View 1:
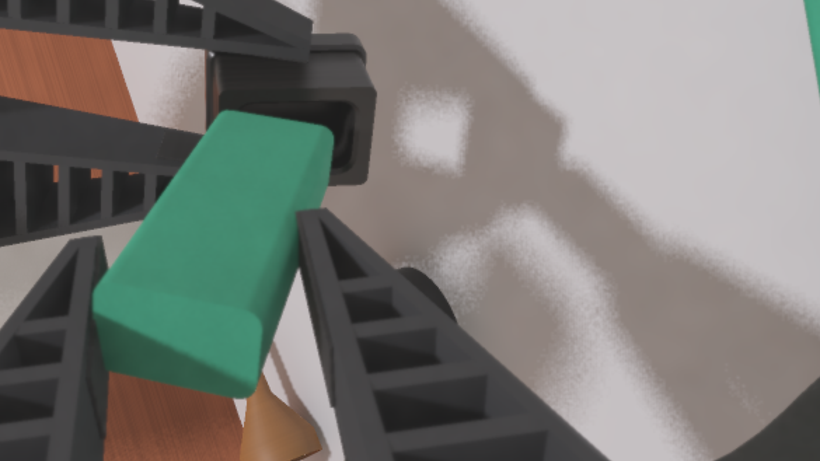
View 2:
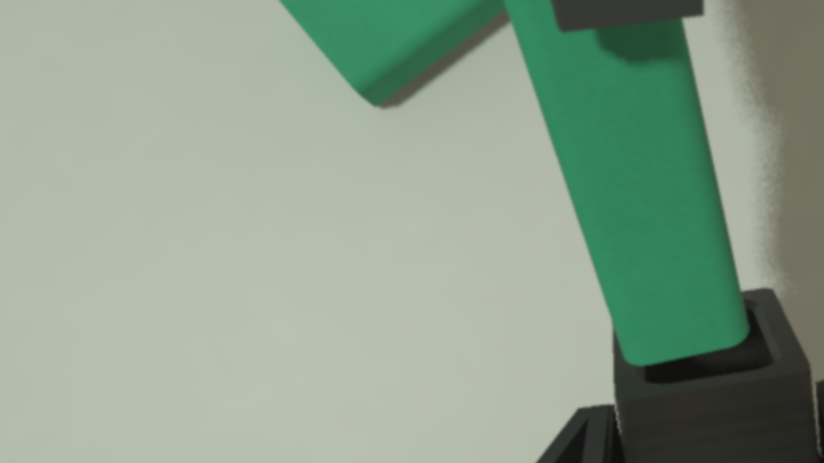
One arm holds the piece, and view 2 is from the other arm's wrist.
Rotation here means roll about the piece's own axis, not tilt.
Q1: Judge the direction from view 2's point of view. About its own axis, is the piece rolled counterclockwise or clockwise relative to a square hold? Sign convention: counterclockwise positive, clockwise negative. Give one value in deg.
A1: -10
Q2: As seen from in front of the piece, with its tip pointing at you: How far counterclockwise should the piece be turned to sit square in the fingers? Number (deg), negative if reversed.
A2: -10
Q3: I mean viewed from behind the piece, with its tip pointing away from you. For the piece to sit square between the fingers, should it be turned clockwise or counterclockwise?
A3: Counterclockwise
